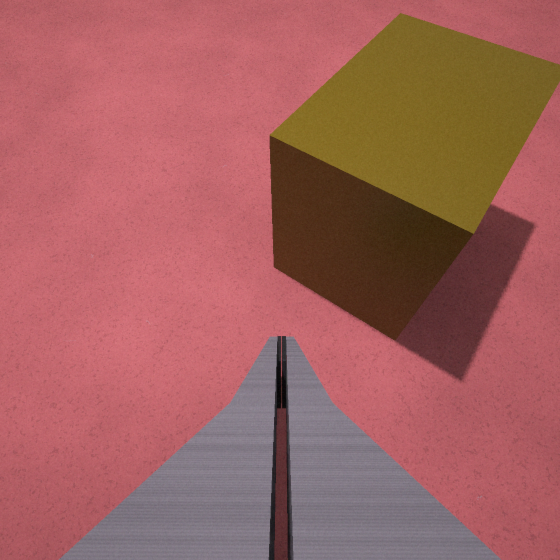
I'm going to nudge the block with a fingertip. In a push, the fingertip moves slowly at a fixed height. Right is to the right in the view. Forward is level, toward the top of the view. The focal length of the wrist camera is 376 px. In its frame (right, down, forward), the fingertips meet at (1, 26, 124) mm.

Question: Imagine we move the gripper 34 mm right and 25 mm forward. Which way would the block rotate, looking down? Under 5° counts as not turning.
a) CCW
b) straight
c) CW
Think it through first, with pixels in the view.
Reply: The push goes from (281, 358) to (376, 291).
In the view, it goes mostly right.
The center of mass is at (397, 182). Projected to the push's height, it's at (384, 217).
The push's line passes below the center of mass.
Pushing right, below the center of mass, turns it counterclockwise.
Answer: a

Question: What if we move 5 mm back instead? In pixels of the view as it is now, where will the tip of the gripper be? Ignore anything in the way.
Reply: (281, 374)
